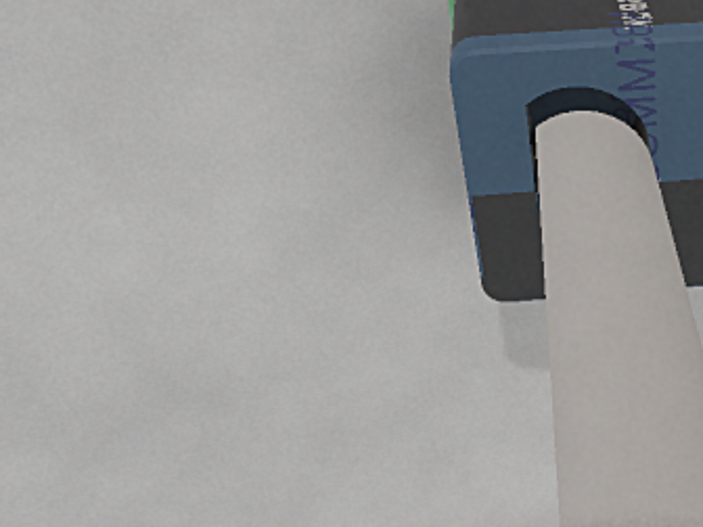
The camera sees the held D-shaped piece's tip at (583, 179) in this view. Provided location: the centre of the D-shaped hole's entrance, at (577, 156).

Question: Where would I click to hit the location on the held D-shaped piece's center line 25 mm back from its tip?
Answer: (592, 246)

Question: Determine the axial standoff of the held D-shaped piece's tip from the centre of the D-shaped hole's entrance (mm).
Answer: 16.2

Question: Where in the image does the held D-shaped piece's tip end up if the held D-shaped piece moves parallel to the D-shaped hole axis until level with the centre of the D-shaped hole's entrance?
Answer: (578, 137)

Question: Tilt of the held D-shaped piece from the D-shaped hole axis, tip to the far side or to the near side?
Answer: Far side

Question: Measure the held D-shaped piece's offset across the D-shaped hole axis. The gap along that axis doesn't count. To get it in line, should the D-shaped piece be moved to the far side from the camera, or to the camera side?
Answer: To the far side from the camera, 4.0 mm.

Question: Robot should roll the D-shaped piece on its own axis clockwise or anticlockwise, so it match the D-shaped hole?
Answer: clockwise

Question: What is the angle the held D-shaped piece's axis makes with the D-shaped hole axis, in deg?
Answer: 3.8
